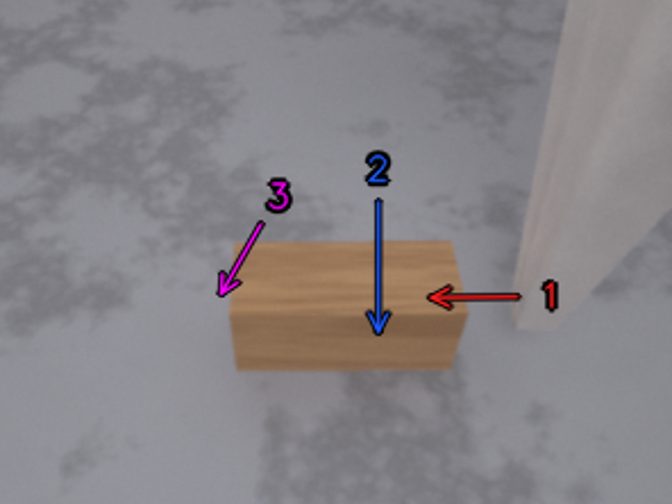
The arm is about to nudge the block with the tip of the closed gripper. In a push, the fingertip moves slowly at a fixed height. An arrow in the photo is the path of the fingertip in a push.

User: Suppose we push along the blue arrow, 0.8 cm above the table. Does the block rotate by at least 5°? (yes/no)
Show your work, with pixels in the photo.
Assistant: The push goes from (378, 201) to (378, 331).
In the photo, it goes mostly down.
The center of mass is at (343, 306). Projected to the push's height, it's at (342, 316).
The push's line passes right of the center of mass.
Pushing down, right of the center of mass, turns it clockwise.
Answer: yes
